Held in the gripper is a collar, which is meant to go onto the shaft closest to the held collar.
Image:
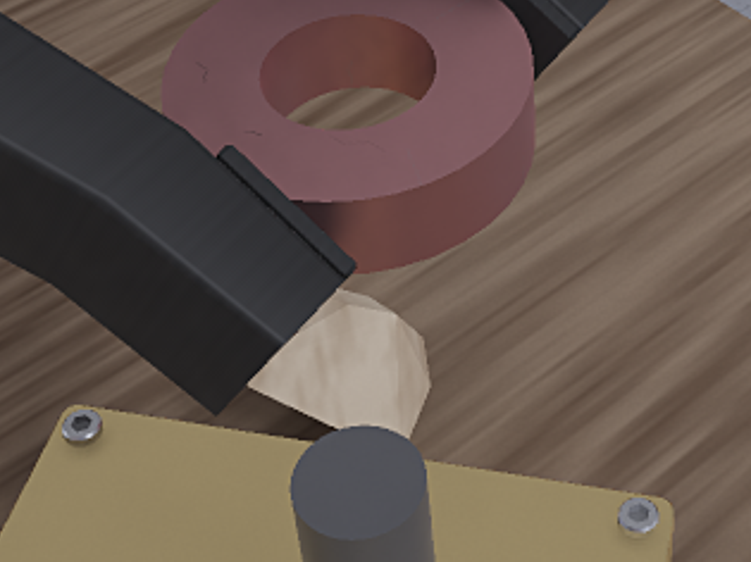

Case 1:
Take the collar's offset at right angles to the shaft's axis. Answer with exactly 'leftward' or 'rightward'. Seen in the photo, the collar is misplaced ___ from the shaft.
rightward
